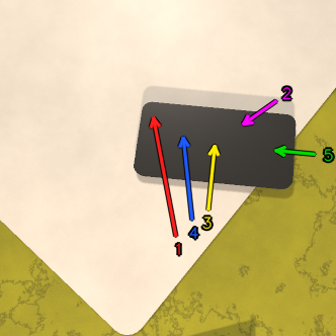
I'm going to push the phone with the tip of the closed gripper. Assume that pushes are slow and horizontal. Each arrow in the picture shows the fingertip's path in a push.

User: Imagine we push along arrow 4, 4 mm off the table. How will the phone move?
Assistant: It slides, and turns clockwise by about 30° (seen from above).
